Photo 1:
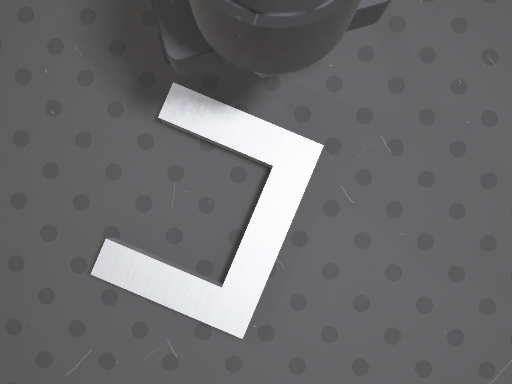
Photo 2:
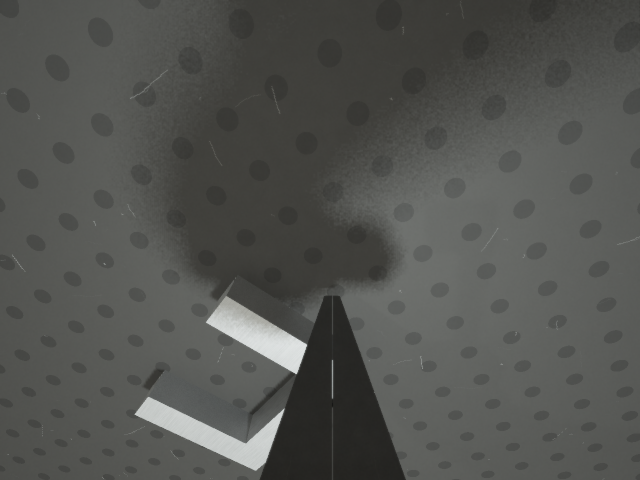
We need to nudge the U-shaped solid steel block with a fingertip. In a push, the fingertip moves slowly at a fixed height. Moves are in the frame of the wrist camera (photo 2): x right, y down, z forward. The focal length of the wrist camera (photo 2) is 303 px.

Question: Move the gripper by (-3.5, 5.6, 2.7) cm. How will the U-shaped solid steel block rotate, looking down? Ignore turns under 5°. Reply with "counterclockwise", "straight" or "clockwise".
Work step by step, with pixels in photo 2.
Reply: The push goes from (332, 300) to (281, 371).
In photo 2, it goes mostly down.
The center of mass is at (260, 390). Projected to the push's height, it's at (259, 395).
The push's line passes through the center of mass.
Pushing down, through the center of mass, slides it with almost no turn.
Answer: straight
